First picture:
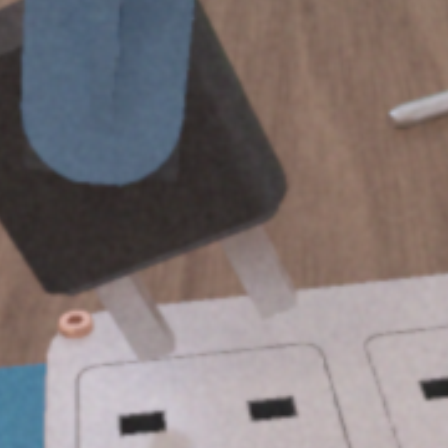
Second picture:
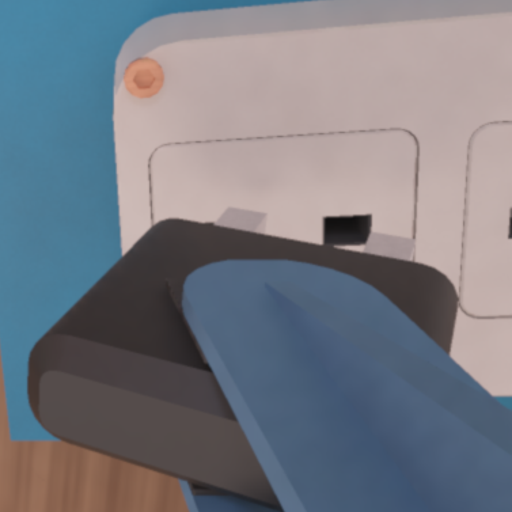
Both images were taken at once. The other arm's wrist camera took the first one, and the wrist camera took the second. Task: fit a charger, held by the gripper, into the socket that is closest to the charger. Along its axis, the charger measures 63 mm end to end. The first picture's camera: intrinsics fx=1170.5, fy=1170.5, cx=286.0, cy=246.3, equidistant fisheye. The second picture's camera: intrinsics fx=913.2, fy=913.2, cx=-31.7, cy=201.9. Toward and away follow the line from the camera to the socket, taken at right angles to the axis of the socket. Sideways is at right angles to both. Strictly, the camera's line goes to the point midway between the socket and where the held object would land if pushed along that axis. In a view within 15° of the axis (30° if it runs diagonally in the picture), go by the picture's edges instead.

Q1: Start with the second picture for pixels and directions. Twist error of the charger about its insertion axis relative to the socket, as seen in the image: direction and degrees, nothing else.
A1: clockwise 6°

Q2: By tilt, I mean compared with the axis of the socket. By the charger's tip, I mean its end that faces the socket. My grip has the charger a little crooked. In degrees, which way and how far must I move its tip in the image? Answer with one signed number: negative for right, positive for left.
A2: 19°

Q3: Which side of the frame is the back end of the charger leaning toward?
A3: Left

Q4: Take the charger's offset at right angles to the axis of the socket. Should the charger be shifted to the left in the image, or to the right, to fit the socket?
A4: It should be shifted to the left.

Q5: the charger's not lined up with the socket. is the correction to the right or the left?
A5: to the left

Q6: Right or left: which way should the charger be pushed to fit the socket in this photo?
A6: It should be pushed to the left.

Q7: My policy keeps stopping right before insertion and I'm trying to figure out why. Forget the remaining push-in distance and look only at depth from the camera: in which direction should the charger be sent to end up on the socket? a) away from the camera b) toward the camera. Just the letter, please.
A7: a
